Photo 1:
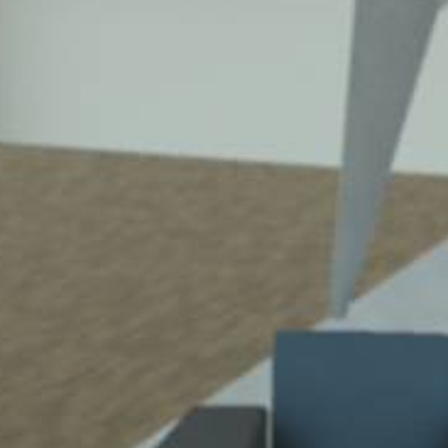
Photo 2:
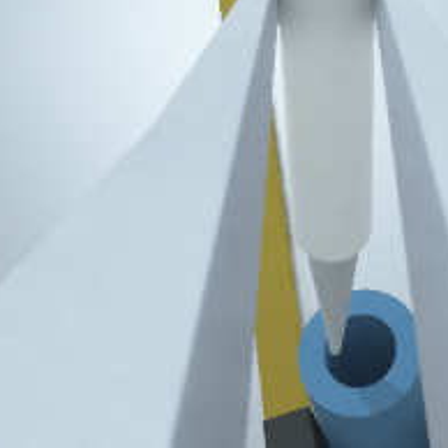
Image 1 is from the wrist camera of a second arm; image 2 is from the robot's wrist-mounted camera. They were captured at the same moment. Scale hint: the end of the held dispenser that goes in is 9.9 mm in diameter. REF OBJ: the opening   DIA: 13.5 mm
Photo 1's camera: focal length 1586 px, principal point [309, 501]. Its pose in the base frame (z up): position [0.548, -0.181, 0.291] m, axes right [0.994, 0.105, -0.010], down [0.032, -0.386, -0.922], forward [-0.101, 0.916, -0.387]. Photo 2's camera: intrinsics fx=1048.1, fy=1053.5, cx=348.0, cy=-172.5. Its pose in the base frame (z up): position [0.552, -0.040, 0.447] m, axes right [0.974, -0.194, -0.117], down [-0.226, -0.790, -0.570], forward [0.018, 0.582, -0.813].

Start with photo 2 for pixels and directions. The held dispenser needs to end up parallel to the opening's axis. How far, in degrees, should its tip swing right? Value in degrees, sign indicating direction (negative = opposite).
9.3
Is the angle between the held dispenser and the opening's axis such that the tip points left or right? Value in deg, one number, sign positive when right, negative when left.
-9.3
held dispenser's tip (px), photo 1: [336, 318]
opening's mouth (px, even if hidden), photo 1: [372, 334]
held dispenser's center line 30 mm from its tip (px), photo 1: [386, 60]
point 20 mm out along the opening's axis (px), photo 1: [377, 159]
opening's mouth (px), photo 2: [360, 350]
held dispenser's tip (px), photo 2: [335, 349]
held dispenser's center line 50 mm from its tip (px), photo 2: [330, 178]
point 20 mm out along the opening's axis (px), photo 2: [340, 291]
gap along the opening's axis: 1.7 mm
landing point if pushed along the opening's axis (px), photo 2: [337, 354]
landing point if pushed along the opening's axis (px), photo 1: [336, 333]
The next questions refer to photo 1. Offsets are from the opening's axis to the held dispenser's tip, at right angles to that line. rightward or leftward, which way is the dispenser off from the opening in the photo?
leftward
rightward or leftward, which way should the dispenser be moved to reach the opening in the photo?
rightward
